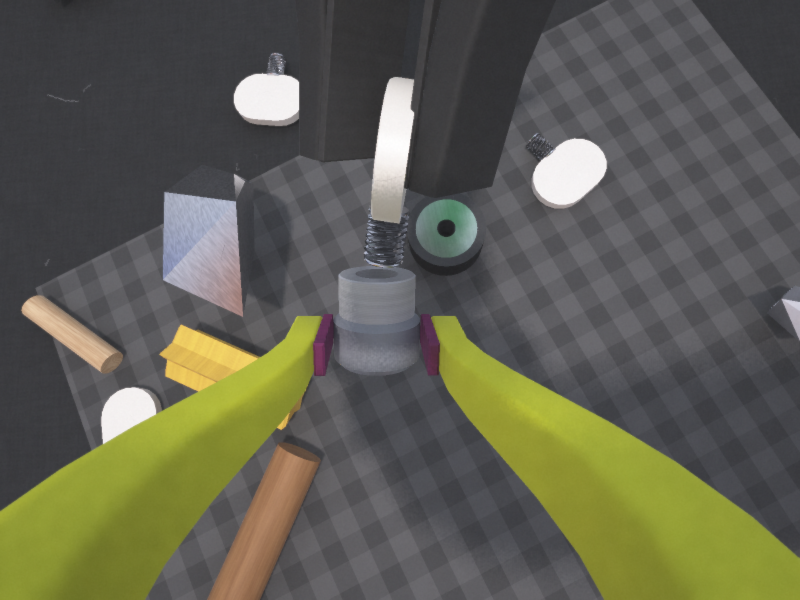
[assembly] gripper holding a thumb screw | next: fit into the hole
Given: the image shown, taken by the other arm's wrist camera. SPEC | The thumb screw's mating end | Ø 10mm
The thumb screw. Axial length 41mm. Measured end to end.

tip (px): [382, 260]
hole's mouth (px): [377, 273]
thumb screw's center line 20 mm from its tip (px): [393, 180]
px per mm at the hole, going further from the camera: 0.9
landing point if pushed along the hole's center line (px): [382, 276]

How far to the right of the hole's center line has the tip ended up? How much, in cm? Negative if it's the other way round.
0.15

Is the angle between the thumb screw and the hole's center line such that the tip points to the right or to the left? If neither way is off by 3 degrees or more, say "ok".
left

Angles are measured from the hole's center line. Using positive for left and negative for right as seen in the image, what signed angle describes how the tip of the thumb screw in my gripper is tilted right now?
7°

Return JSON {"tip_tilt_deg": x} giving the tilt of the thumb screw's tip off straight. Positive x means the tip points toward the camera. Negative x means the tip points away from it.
{"tip_tilt_deg": -10}

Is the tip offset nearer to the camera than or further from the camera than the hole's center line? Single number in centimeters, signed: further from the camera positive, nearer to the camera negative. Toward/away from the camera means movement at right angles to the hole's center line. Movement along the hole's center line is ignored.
-0.32

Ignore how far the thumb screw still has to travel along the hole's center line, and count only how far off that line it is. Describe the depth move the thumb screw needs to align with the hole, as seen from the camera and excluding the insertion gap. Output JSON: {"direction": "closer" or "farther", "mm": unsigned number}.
{"direction": "farther", "mm": 3.2}
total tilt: 12 degrees
